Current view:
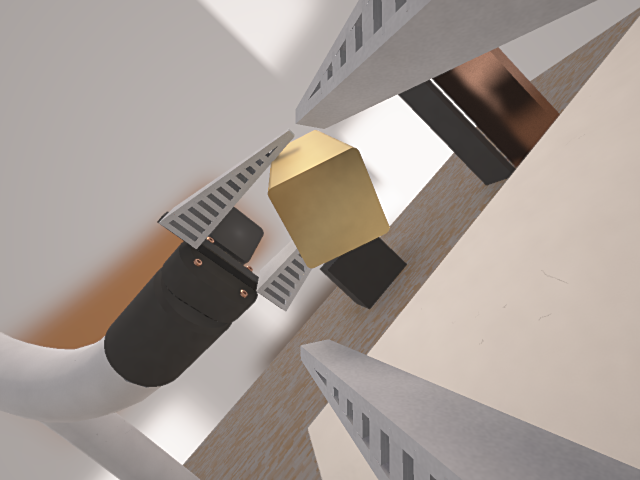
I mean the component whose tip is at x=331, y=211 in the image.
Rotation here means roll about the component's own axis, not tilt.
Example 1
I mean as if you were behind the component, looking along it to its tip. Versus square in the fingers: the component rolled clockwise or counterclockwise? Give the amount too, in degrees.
21° counterclockwise

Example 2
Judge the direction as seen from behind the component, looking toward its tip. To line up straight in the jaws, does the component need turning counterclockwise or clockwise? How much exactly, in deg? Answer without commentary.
21° clockwise

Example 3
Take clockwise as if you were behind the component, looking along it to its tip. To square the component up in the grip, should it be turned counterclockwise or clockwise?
clockwise
